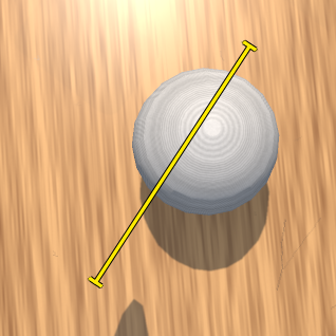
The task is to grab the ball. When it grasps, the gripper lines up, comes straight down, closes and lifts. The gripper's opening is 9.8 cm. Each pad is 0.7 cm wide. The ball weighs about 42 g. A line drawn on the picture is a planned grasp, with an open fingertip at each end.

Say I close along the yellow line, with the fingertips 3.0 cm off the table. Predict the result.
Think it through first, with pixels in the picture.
Open fingertips: (95, 282) and (249, 45)
Way in: clear.
The fingers overlap it by 2.1 cm from their tips.
Width at the pads: 4.9 cm
Once gripped, the pads press on it about 15° from head-on.
Weight: about 42 g
Center of mass: (204, 142), 0.5 cm horizontally from the middle of where it's gripped
The pads can hold that.
Answer: It's held firmly, and lifts cleanly.
